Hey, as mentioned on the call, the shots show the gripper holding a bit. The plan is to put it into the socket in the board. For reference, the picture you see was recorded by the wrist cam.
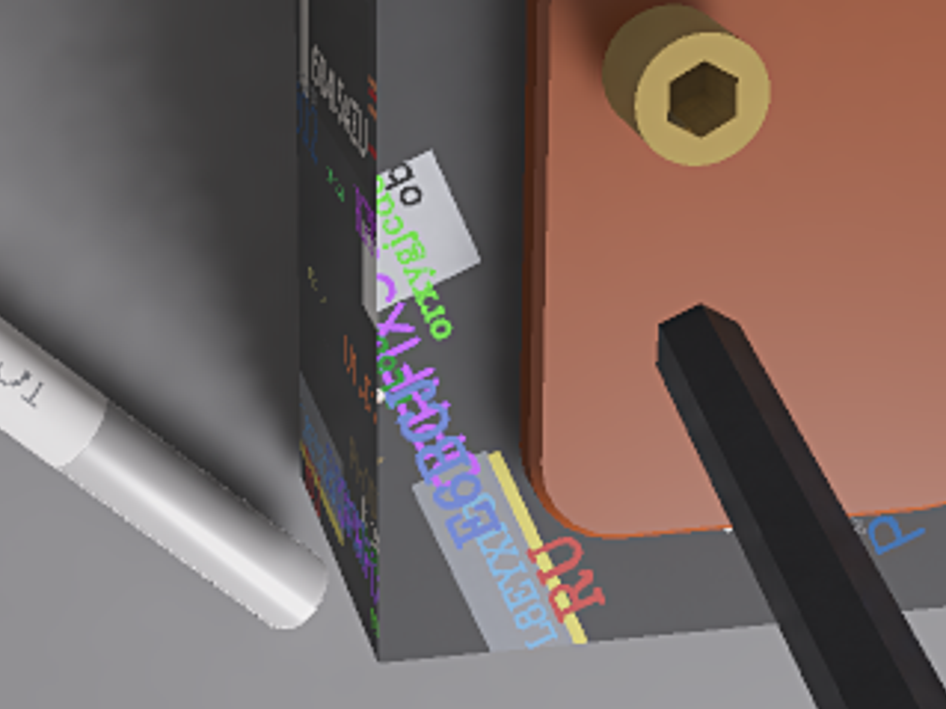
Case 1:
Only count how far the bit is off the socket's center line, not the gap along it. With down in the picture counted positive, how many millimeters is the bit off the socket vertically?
5.0 mm
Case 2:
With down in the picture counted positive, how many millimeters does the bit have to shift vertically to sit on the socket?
-5.0 mm
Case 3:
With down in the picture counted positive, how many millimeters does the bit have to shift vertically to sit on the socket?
-5.0 mm
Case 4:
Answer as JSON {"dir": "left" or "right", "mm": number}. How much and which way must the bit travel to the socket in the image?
{"dir": "right", "mm": 13.0}
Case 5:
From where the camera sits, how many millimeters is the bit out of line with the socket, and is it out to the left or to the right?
13.0 mm, to the left
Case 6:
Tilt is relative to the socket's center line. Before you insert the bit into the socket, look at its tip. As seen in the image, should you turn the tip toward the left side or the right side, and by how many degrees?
The left side, 7 degrees
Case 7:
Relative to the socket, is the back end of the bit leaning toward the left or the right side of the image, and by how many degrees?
Toward the left side, 7 degrees
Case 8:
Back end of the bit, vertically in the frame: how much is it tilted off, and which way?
3°, down
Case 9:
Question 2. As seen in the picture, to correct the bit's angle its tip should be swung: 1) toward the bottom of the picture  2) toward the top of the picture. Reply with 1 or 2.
1
